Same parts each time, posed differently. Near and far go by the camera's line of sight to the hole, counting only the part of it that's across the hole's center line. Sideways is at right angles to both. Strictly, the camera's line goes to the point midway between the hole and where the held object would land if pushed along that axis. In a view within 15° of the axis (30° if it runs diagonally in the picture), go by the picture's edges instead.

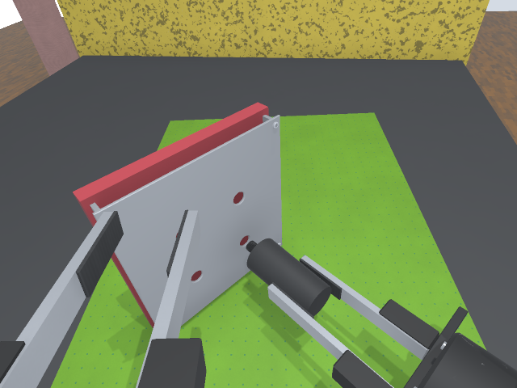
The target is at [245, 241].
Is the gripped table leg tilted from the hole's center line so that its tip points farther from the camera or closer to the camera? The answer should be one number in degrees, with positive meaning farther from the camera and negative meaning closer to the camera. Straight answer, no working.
0

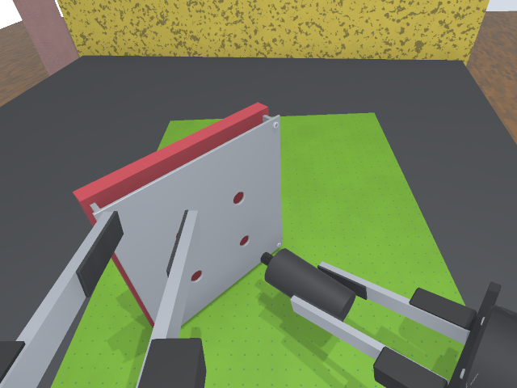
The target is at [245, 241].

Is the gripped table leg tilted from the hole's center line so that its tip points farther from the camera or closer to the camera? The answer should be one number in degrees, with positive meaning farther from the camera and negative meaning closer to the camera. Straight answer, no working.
-3

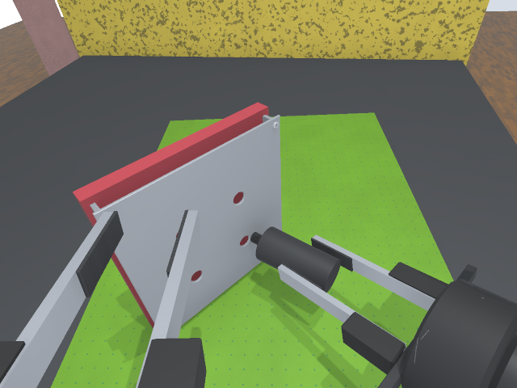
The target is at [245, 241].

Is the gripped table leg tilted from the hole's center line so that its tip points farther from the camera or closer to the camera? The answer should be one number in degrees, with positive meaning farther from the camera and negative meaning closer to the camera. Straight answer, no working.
-5

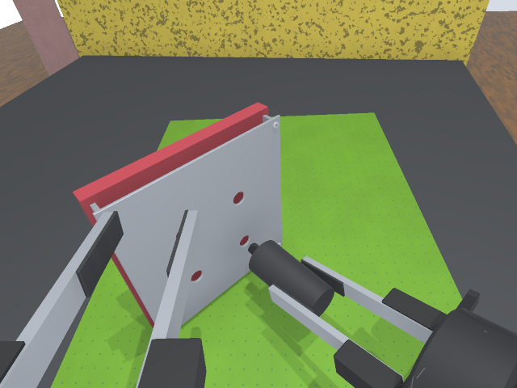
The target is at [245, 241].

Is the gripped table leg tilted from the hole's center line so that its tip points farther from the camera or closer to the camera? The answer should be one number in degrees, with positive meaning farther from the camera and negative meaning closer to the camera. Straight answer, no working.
2

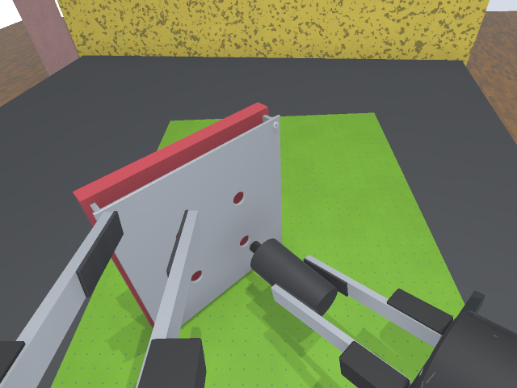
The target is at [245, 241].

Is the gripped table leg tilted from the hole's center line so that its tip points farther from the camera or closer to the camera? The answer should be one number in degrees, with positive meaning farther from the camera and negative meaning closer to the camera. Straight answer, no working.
0

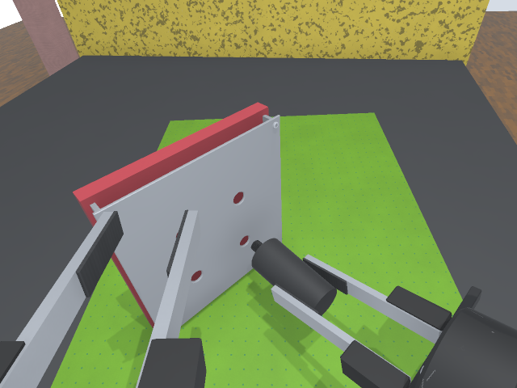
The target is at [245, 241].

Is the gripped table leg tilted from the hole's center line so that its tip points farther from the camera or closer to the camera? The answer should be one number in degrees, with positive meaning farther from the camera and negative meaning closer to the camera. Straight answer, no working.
1

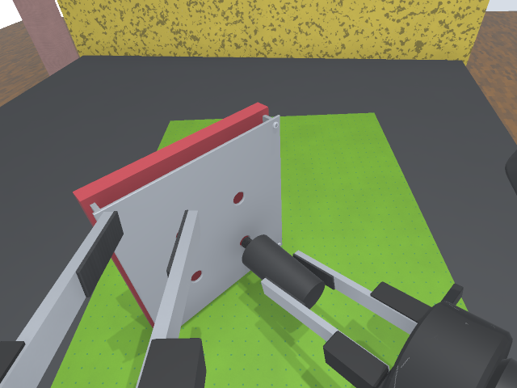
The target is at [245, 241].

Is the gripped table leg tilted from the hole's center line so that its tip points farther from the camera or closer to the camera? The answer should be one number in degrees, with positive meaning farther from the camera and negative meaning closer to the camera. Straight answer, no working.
0

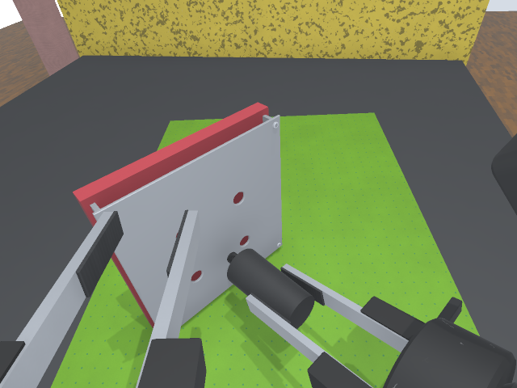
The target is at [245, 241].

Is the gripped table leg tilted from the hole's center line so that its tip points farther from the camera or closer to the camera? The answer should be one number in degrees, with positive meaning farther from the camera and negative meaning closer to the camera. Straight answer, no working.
4
